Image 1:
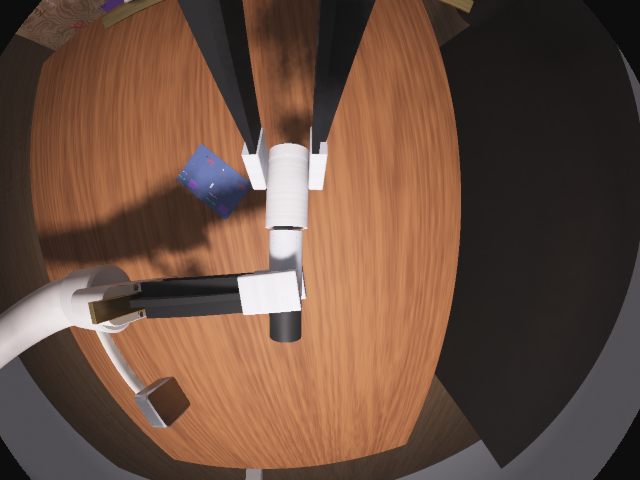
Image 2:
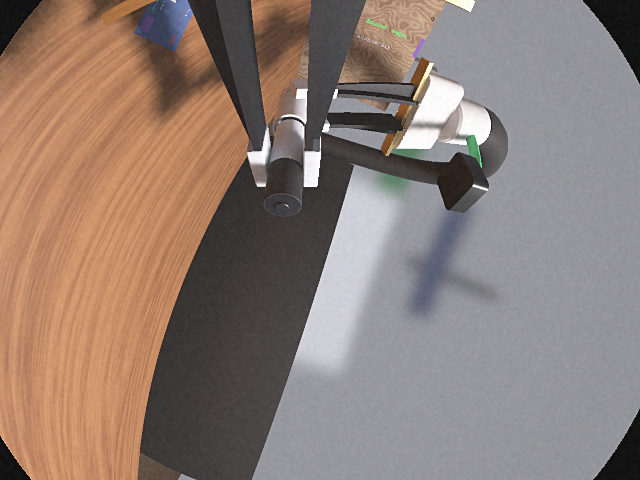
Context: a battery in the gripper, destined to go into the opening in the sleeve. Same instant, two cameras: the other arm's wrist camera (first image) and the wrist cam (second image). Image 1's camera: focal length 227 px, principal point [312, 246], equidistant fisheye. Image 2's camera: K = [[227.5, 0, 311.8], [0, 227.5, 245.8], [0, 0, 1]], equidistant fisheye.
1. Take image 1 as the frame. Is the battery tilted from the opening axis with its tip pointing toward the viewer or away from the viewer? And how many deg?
0.0°
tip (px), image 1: [286, 230]
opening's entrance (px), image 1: [286, 227]
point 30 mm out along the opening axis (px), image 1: [285, 275]
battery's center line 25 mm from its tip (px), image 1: [285, 270]
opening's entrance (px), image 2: [290, 129]
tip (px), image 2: [290, 130]
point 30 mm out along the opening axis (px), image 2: [287, 155]
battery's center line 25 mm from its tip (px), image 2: [287, 151]
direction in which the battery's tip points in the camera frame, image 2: [0.00, -0.90, 0.44]
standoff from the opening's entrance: 2 mm
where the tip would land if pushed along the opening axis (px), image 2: [290, 129]
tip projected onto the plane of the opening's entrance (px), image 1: [286, 227]
